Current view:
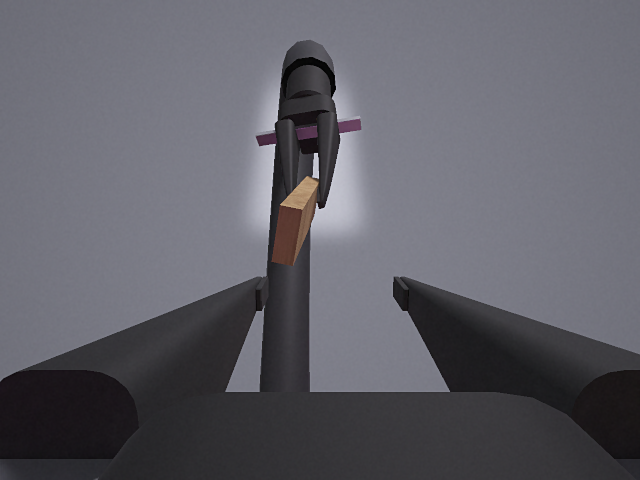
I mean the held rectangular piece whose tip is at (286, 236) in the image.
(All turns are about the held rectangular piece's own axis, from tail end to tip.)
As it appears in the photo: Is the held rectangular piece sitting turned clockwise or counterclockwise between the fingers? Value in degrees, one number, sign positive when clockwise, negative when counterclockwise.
19
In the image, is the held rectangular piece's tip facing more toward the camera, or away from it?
Toward
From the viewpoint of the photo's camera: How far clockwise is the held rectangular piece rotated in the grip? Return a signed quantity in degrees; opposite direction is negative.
19
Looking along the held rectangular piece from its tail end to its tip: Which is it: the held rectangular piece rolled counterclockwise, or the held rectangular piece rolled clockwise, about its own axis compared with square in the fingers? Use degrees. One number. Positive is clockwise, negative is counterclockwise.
-19
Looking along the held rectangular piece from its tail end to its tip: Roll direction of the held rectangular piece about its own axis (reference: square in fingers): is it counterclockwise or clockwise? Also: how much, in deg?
Counterclockwise, 19°
